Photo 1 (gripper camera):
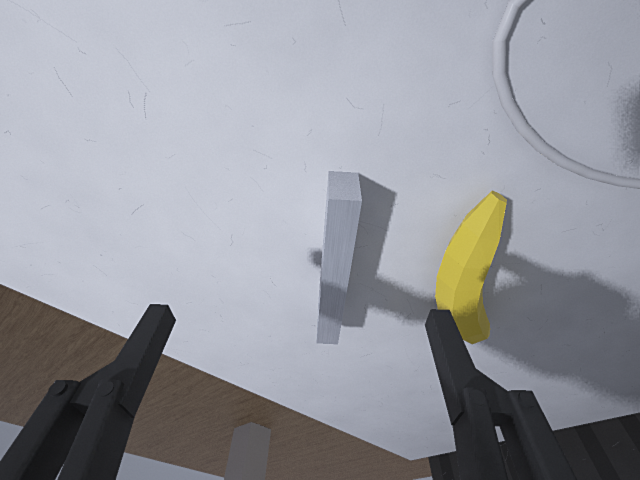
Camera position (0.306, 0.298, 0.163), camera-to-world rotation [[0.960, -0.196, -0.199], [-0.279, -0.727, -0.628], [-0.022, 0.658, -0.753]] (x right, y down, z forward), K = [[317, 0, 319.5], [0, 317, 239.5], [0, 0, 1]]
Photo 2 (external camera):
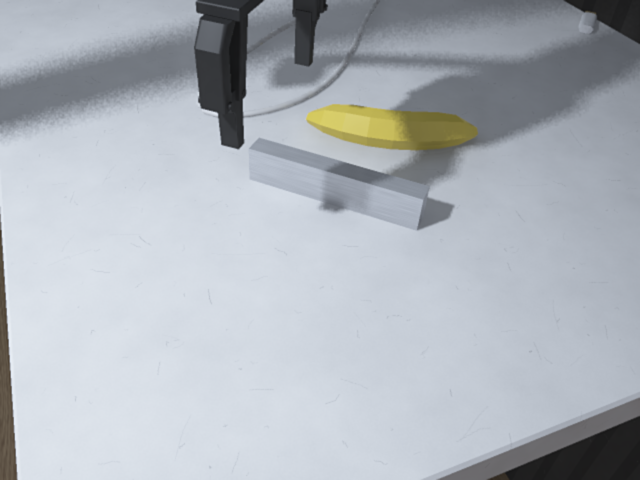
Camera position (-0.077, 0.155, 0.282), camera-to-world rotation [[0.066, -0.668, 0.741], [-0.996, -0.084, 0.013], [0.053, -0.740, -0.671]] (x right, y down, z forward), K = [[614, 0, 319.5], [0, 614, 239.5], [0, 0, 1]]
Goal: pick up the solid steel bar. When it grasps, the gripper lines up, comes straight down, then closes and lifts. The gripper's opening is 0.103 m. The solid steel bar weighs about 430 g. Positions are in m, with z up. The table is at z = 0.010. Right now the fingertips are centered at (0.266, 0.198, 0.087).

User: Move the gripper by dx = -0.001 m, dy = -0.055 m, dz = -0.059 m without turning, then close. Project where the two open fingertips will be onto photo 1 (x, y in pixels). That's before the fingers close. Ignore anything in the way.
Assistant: (252, 286) and (410, 289)

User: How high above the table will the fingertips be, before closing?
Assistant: 0.018 m

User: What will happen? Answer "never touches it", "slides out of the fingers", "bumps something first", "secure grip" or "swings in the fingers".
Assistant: secure grip

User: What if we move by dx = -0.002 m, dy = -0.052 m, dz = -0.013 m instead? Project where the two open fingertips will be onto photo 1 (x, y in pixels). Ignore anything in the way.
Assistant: (232, 350) and (424, 354)

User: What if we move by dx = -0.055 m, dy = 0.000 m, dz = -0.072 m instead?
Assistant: (138, 228) and (307, 231)

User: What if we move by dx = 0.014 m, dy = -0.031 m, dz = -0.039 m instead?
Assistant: (252, 282) and (440, 285)

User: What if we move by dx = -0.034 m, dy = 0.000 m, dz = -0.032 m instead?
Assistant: (137, 269) and (341, 273)
